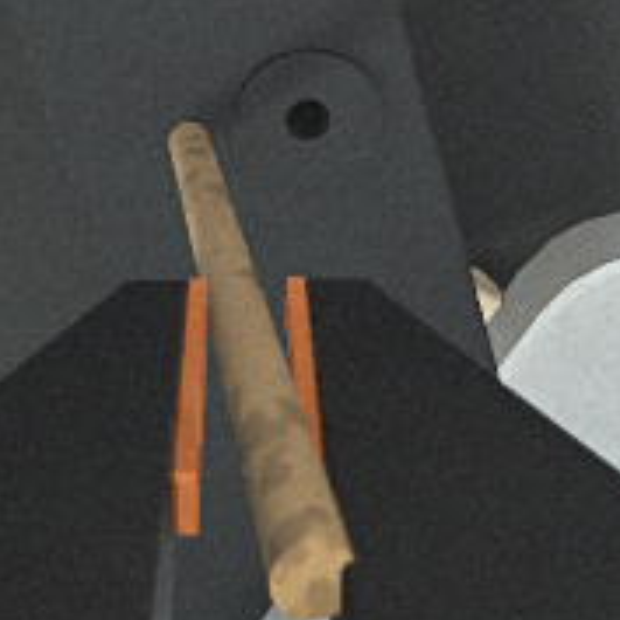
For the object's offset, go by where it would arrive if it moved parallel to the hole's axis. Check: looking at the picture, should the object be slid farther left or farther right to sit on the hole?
Farther right
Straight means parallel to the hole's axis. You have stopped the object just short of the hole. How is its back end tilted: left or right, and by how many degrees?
Right, 7°
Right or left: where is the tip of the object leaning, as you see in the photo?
left
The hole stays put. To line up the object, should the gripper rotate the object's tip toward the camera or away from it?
Rotate the tip 11° toward the camera.
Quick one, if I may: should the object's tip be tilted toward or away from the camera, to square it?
Toward
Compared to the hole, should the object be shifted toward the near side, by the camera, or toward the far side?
Toward the near side, 1 mm.
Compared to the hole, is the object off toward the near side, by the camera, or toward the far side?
Toward the far side, 1 mm.
